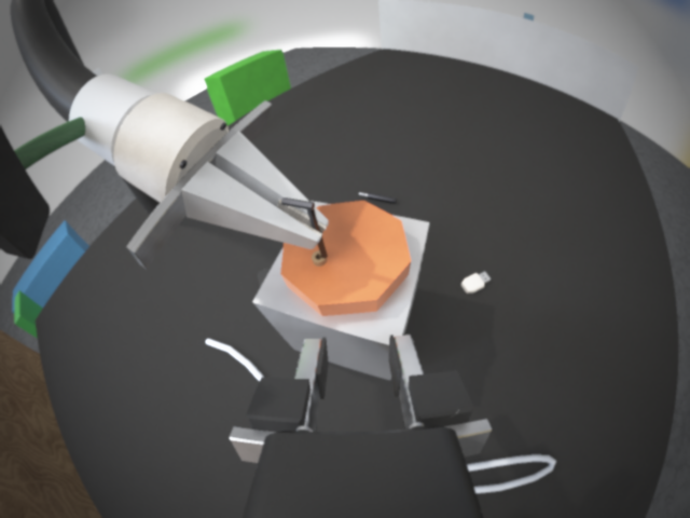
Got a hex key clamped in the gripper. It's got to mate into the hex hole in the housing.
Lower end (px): [324, 256]
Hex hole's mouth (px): [318, 256]
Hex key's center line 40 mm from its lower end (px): [311, 212]
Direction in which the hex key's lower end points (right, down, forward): [0.11, 0.56, 0.82]
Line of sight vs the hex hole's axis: 38 deg
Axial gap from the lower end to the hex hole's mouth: 1.9 mm
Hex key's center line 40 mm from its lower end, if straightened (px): [312, 210]
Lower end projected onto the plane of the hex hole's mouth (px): [325, 258]
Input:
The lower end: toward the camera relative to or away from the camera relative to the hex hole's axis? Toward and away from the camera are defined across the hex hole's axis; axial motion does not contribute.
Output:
Toward
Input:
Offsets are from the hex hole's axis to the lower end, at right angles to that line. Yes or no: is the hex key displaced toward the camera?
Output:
Yes
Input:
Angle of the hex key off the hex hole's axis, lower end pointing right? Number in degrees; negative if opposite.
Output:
1
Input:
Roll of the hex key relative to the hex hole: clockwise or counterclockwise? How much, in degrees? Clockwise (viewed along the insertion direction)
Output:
Can't tell exactly from this view: somewhere between 31 deg clockwise and 16 deg counterclockwise. A closer look or another angle would help.
